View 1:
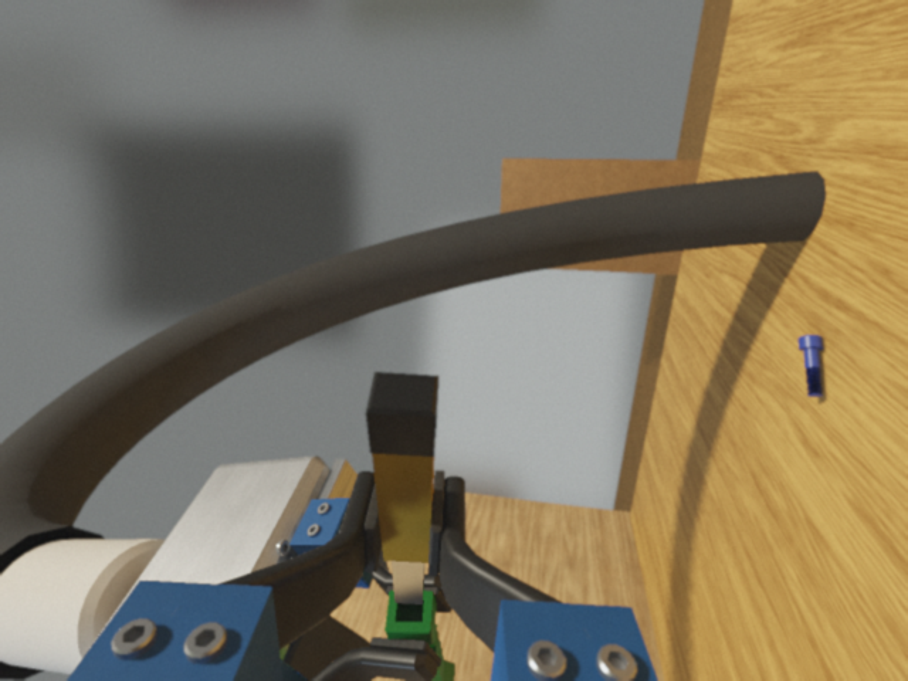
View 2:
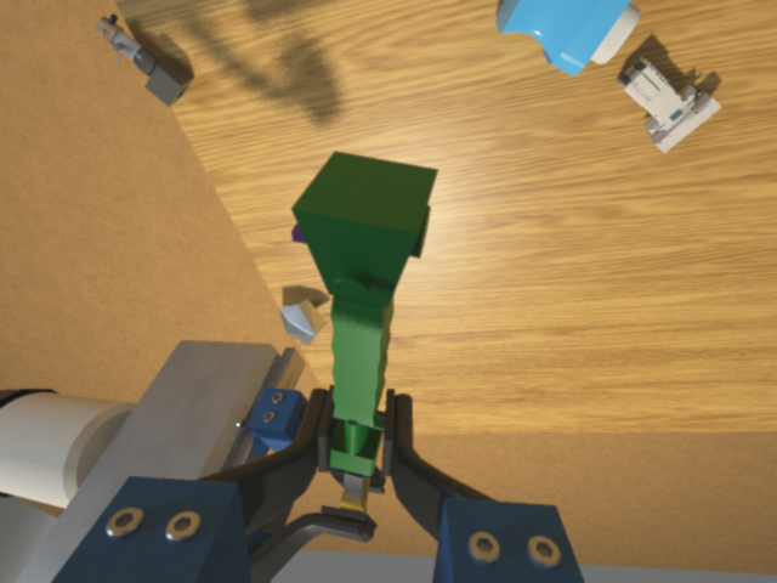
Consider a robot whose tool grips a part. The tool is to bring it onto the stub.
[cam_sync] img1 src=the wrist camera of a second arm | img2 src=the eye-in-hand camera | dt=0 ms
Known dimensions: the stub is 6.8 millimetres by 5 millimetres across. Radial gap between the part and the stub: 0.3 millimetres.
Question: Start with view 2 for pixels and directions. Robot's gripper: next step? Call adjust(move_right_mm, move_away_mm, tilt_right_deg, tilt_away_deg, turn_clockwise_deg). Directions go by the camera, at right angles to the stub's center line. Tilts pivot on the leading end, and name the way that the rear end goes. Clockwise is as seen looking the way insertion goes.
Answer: adjust(0.0, 0.2, 0, -6, 0)

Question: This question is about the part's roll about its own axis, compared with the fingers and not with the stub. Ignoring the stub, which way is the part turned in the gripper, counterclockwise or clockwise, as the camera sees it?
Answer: It's turned clockwise in the gripper.
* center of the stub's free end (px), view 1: (409, 592)
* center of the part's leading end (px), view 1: (409, 610)
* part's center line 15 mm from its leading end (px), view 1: (415, 630)
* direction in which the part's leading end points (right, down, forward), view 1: [-0.06, -0.75, -0.65]
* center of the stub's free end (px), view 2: (356, 463)
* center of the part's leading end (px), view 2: (357, 447)
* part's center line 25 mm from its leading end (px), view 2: (360, 391)
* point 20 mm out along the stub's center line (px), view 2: (358, 435)
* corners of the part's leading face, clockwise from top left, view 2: (344, 420), (384, 430), (372, 477), (329, 466)
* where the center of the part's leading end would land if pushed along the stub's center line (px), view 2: (356, 464)
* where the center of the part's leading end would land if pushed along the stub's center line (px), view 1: (409, 592)
